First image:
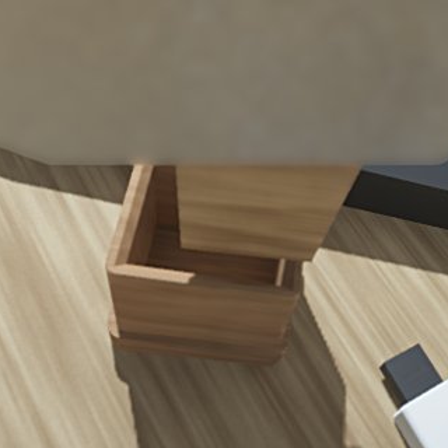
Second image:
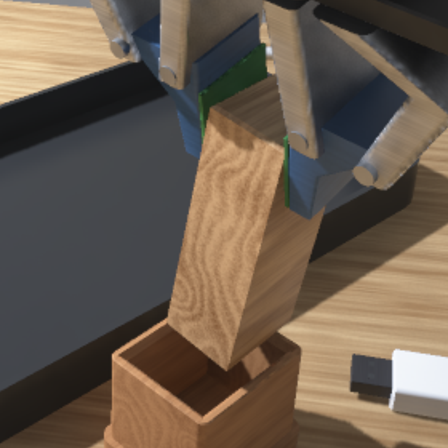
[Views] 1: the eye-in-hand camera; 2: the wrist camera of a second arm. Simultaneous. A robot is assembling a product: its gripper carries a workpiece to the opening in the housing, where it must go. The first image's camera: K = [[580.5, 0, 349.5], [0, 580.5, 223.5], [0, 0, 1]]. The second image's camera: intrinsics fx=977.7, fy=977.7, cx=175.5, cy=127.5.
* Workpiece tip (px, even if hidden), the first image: [252, 210]
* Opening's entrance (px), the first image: [217, 217]
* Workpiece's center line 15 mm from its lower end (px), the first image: [259, 177]
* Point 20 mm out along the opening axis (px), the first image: [224, 160]
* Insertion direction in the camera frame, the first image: [-0.25, 0.53, 0.81]
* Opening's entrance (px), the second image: [207, 351]
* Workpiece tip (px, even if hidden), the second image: [228, 323]
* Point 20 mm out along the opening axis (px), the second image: [212, 290]
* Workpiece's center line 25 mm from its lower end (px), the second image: [246, 253]
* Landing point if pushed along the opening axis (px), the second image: [227, 339]
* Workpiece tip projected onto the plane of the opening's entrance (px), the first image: [249, 224]

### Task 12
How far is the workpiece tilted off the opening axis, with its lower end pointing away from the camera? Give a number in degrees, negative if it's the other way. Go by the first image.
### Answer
9

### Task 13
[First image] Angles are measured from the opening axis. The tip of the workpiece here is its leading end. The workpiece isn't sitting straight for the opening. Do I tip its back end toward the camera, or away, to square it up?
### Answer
Away

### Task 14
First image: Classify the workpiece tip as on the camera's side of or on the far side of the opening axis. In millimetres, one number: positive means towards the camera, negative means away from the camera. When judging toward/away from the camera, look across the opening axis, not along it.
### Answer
0.5

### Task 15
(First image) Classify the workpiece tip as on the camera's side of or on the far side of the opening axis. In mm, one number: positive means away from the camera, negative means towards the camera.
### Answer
-0.5

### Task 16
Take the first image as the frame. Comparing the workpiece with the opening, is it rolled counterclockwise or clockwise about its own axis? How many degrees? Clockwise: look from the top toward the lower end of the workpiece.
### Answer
2° counterclockwise

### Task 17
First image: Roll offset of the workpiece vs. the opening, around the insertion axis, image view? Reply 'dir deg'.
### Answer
ccw 2

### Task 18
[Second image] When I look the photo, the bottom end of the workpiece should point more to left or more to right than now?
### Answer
right

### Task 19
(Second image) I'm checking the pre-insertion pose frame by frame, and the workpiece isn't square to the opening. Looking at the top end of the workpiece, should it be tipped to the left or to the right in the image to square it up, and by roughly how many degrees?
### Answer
To the left, about 7°

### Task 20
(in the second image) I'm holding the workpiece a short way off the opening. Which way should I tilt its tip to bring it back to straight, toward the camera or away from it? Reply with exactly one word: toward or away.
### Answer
toward

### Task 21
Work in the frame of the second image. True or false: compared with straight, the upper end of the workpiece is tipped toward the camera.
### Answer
True
